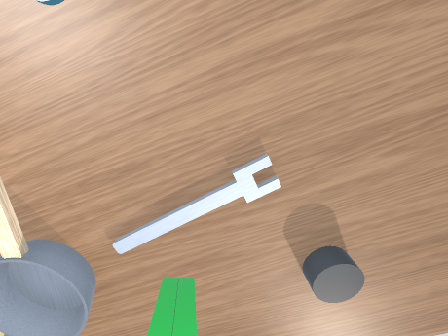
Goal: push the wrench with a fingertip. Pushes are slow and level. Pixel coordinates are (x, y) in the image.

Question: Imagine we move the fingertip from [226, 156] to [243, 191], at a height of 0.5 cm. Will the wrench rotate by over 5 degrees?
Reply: Yes.
